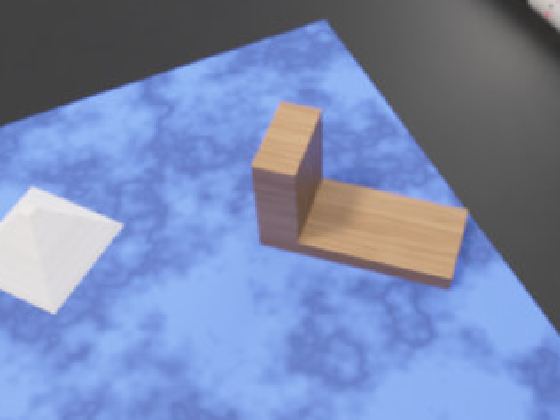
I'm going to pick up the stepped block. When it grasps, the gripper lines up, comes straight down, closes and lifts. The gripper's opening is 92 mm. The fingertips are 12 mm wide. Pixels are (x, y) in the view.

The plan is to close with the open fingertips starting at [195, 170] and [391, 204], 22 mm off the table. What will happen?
It's held firmly, and lifts cleanly.
